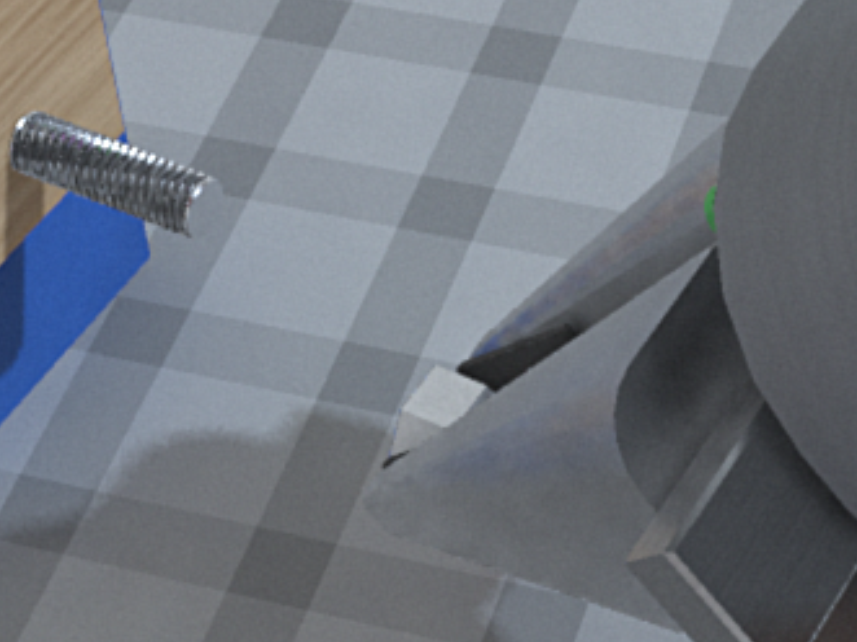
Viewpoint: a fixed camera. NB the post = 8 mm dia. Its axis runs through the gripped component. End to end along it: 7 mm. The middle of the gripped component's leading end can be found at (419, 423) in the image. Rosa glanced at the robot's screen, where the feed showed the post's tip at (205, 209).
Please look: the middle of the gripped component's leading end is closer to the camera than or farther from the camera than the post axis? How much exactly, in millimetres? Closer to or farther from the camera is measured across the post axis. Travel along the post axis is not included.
0.9 mm closer

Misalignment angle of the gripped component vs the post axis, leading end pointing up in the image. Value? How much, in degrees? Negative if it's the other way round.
1

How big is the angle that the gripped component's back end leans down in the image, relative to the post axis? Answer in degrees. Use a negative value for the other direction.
1

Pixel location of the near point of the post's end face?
(191, 203)

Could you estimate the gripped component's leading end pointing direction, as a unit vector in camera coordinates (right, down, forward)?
[-0.86, -0.35, 0.38]

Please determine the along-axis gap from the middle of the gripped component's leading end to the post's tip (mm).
35.8

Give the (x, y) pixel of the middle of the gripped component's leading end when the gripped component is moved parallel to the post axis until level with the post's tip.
(159, 317)

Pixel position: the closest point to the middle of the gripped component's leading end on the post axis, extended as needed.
(467, 311)
